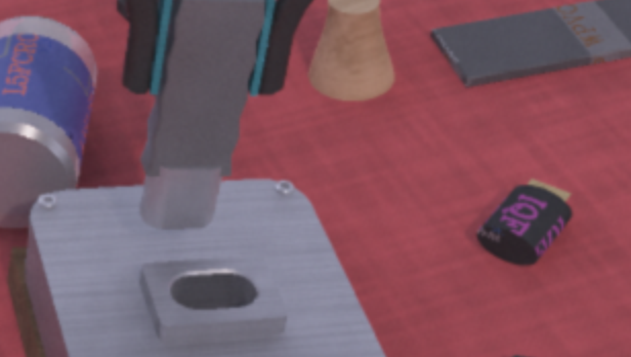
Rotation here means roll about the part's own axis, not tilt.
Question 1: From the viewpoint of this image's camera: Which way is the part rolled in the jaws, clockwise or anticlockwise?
anticlockwise
